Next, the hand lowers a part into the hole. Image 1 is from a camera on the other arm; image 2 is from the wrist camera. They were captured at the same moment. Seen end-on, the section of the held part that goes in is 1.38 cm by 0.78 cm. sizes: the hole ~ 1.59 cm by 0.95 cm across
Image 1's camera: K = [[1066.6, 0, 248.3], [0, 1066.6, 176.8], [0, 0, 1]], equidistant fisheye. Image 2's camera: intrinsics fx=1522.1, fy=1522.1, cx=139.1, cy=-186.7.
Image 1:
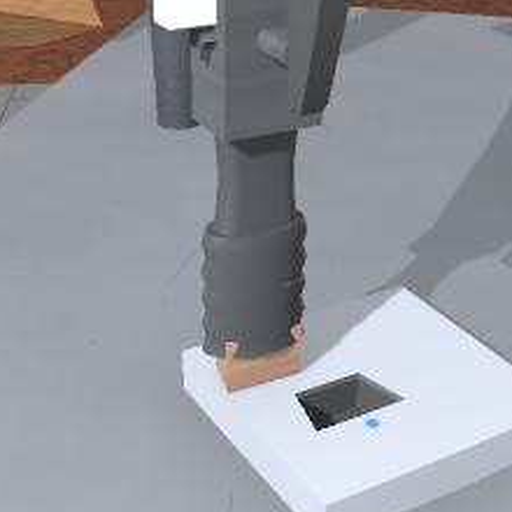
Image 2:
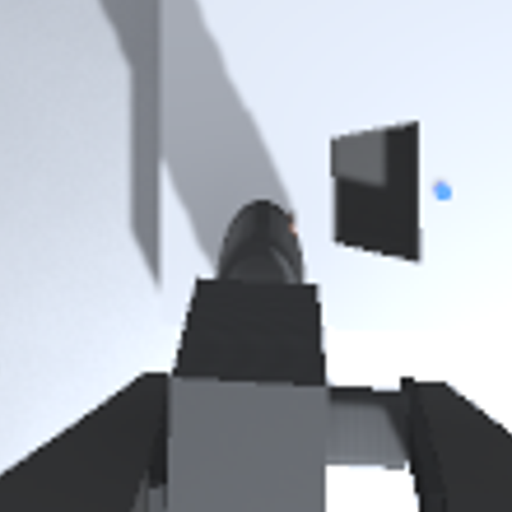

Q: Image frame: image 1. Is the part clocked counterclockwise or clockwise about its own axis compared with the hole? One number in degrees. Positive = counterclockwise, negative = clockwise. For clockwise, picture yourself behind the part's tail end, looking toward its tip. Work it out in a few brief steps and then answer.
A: Across its tip, its midline runs from (219, 381) to (286, 363)
Matched to the hole, that would run from (219, 382) to (285, 362)
So it's rolled about 2° clockwise
=> -2
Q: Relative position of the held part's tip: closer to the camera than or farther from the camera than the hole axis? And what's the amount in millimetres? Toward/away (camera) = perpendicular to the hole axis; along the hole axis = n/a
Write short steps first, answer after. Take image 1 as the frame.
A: Tip at (253, 372), hole at (344, 398)
Gap along the axis ≈ 0.3 mm
Pushed straight in, it lands at (253, 373)
Its miss has a component of 23.5 px farther from the camera
Scale that way ≈ 3.38 px/mm
Offset = 23.5 / 3.38 = 7.0 mm
=> 7.0 mm farther
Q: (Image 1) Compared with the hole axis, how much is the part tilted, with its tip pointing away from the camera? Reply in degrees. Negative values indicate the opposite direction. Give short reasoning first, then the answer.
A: Tip at (253, 372)
50 mm back along its center line: (257, 93)
If it were straight, that would be at (251, 93)
The difference has a component of 0.6 px farther from the camera
At about 2.19 px/mm, that's 0.6 / 2.19 = 0.3 mm
Its tail end leans asin(0.3 / 50) = 0° that way
=> 0
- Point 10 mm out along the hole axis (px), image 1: (346, 348)
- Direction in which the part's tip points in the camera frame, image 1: [-0.01, 0.92, 0.40]
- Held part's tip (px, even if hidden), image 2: (261, 266)
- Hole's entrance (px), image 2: (375, 190)
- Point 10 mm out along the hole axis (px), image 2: (380, 206)
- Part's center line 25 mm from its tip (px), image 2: (258, 316)
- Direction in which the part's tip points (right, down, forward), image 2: [0.09, 0.08, 0.99]
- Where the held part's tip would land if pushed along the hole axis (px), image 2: (261, 265)
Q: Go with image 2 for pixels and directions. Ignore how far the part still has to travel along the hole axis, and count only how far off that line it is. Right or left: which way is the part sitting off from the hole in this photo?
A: left
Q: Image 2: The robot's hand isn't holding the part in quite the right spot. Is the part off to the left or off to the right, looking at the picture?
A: It's off to the left.
